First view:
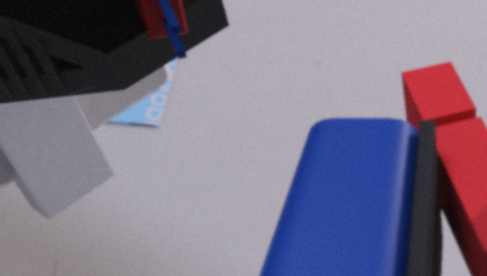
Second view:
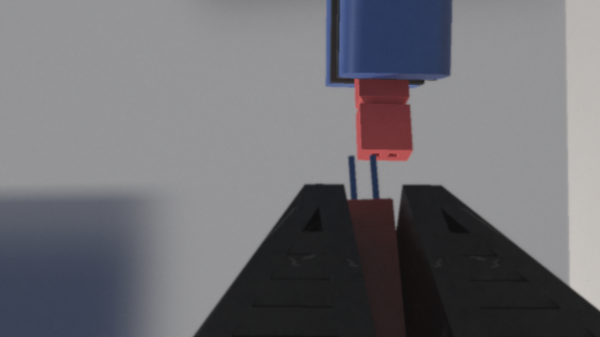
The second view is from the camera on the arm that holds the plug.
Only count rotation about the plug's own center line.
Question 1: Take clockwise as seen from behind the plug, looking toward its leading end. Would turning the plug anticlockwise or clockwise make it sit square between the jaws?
clockwise
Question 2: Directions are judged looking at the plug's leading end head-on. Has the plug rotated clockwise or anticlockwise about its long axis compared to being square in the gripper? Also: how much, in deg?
clockwise, 6.5°
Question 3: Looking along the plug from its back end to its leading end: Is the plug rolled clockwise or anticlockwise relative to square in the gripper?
anticlockwise
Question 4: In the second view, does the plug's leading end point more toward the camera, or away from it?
away
